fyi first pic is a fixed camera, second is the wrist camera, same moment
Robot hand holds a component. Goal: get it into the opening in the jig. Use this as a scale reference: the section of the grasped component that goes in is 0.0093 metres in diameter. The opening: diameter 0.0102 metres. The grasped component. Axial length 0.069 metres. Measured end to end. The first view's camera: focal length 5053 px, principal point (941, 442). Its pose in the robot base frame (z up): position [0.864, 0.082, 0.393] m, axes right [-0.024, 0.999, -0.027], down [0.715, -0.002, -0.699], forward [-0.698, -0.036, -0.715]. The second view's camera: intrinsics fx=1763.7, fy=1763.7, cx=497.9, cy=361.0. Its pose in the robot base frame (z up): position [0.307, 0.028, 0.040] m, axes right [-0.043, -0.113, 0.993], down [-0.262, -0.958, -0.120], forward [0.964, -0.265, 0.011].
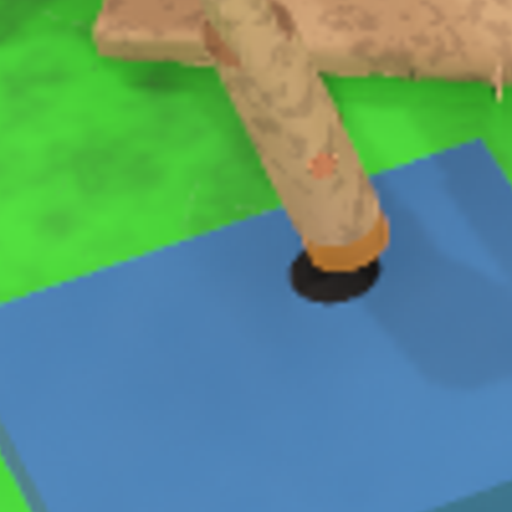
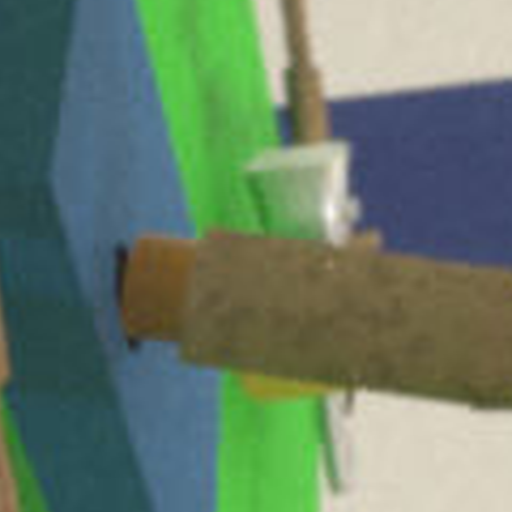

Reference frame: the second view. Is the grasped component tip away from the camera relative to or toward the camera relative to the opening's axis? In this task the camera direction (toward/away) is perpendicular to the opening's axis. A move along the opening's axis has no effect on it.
Toward
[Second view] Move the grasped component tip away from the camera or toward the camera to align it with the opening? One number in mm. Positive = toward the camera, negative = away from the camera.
-3.1
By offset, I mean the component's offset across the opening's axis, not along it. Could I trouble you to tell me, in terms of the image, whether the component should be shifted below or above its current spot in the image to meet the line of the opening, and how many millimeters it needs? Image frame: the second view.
Below, 1.2 mm
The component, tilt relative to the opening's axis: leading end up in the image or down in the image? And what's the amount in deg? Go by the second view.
15° up
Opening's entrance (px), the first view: (334, 271)
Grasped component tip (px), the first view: (351, 245)
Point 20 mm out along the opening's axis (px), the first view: (313, 137)
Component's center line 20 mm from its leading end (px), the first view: (285, 108)
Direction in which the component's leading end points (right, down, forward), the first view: [0.28, 0.72, 0.64]
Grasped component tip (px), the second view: (133, 284)
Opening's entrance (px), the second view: (127, 298)
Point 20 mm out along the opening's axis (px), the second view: (350, 271)
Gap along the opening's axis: 1.3 mm
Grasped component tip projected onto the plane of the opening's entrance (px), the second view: (119, 286)
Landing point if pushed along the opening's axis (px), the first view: (353, 254)
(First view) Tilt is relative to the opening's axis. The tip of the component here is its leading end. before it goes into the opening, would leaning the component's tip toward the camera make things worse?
yes
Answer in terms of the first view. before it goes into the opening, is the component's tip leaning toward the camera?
yes
